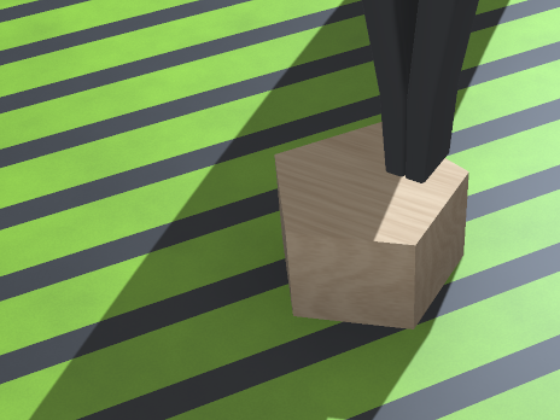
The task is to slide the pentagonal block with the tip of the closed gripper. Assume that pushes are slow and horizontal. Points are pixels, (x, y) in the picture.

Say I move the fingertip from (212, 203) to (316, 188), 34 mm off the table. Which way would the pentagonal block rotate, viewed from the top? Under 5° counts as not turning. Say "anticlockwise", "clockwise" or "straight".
clockwise
